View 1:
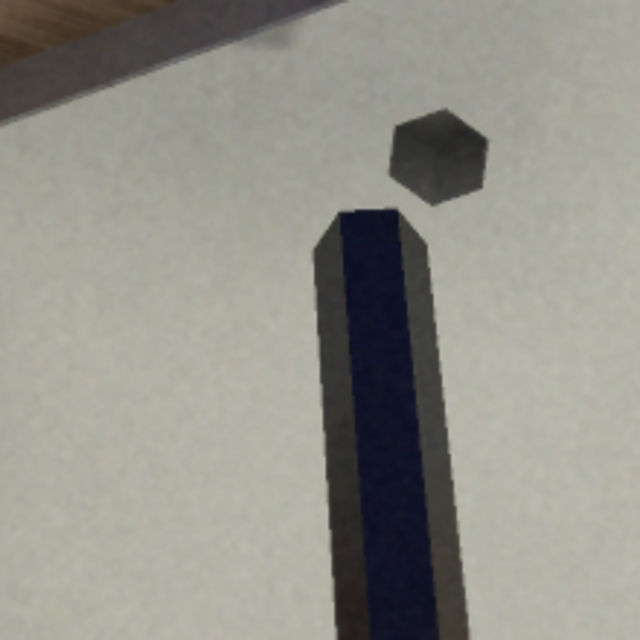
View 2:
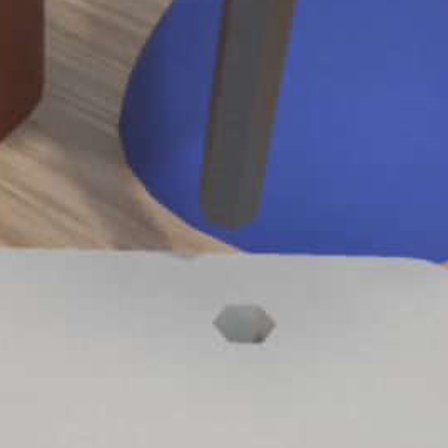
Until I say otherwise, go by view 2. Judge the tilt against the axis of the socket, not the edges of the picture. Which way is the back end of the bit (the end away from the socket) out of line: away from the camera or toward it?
Toward it

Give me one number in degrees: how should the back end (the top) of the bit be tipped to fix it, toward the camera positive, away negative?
-15°

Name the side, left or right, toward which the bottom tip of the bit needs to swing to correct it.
right

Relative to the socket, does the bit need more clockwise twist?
No.

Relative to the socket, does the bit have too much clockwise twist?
Yes.

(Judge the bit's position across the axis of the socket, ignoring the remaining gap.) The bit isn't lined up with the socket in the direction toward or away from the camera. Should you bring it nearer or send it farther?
Nearer

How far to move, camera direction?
2 mm toward the camera.

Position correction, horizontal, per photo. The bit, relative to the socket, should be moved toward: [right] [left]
Right

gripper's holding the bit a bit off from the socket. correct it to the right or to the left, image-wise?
to the right

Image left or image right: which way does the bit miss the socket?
Image left
